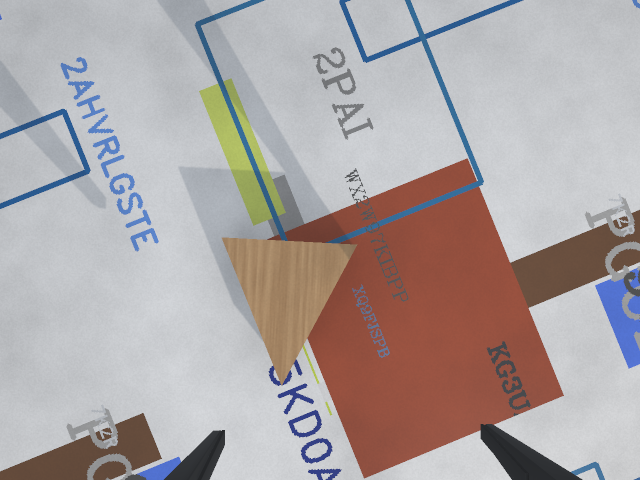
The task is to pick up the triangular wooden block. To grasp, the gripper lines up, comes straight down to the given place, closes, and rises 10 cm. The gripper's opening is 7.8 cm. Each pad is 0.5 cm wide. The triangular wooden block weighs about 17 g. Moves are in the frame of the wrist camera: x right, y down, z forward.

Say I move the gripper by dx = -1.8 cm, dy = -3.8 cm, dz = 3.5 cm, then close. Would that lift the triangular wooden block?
Yes

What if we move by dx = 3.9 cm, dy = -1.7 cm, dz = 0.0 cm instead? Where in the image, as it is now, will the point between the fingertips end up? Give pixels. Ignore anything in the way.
(480, 377)

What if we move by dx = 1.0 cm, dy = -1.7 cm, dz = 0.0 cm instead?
(385, 380)

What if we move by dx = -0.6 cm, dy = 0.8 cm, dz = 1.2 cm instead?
(333, 440)
